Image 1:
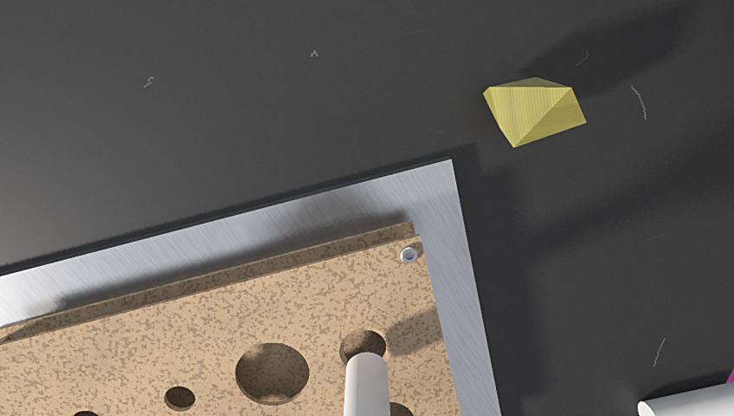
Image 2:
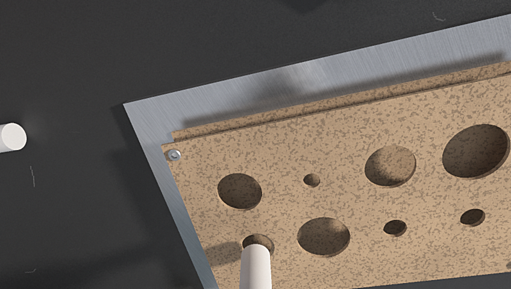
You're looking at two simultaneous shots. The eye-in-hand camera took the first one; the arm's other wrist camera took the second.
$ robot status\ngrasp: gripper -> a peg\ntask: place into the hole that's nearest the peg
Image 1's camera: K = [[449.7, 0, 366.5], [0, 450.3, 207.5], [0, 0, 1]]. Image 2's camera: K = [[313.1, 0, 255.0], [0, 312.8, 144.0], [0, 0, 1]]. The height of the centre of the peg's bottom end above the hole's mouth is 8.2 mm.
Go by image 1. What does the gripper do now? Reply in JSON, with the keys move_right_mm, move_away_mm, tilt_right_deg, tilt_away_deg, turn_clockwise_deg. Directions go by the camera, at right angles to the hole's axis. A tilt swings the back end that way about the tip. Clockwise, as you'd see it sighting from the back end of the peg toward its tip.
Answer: {"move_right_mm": 0.2, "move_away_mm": -2.1, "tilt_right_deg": 5, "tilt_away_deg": -4, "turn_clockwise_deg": 0}
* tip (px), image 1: (366, 369)
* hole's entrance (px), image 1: (365, 350)
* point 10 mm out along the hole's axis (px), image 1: (367, 367)
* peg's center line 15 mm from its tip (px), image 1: (366, 400)
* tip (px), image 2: (255, 255)
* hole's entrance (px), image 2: (256, 247)
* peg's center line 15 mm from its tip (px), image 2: (255, 277)
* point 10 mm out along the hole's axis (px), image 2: (255, 261)
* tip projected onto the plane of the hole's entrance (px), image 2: (256, 244)
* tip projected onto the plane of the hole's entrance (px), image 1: (365, 355)
